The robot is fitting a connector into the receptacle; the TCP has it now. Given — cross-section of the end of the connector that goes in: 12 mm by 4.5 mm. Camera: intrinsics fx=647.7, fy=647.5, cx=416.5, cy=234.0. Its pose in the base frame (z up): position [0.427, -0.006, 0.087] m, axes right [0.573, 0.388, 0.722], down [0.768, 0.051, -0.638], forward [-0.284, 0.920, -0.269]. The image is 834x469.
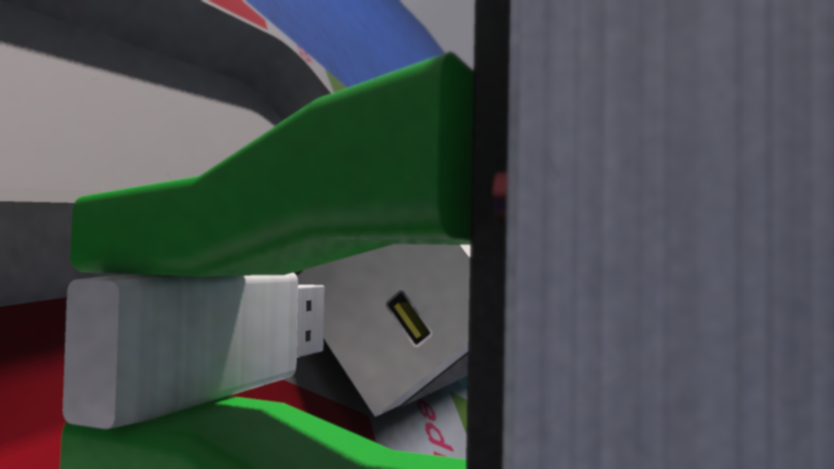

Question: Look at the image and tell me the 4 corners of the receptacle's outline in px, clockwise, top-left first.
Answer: (386, 304), (401, 291), (431, 333), (416, 345)

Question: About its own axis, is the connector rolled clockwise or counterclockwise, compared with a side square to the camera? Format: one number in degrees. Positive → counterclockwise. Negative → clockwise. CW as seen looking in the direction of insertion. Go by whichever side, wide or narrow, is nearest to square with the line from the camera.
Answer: -11

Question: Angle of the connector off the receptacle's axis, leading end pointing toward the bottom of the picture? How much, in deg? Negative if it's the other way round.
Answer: -1

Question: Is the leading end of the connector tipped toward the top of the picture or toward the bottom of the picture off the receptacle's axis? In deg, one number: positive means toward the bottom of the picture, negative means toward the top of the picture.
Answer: -1

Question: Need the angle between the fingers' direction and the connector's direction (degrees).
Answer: 88

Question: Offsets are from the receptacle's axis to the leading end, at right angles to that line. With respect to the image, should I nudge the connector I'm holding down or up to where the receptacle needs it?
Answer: down

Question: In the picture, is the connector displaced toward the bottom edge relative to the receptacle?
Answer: No

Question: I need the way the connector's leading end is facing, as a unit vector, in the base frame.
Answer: [-0.03, 1.00, -0.02]

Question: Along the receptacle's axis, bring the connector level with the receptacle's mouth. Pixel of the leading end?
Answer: (403, 306)

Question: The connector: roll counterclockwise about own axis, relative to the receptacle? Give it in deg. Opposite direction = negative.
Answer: -40

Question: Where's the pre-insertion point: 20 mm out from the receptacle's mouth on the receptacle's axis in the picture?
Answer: (371, 324)

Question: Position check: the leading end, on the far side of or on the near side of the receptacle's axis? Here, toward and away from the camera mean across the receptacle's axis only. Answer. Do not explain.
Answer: far side

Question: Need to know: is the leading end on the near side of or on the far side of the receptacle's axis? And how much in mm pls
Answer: 0.9 mm to the far side

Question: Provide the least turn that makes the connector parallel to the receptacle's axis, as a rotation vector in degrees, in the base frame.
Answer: [1, 0, -2]

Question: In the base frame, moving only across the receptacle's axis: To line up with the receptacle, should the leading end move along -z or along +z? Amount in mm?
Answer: 0.8 mm -z

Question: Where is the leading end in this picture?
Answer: (313, 317)

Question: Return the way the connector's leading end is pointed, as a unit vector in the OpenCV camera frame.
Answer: [0.36, 0.04, 0.93]

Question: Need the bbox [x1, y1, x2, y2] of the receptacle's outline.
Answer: [386, 291, 431, 345]

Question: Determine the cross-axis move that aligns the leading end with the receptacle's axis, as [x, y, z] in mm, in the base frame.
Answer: [3.1, 0.0, -0.8]

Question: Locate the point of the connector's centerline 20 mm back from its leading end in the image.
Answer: (248, 327)

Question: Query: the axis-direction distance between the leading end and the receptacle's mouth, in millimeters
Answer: 40.9

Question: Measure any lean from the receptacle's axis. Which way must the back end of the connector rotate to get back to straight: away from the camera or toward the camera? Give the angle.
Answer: Away from the camera, 2°

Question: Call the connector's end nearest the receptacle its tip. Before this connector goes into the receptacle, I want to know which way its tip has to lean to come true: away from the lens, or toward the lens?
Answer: Toward the lens
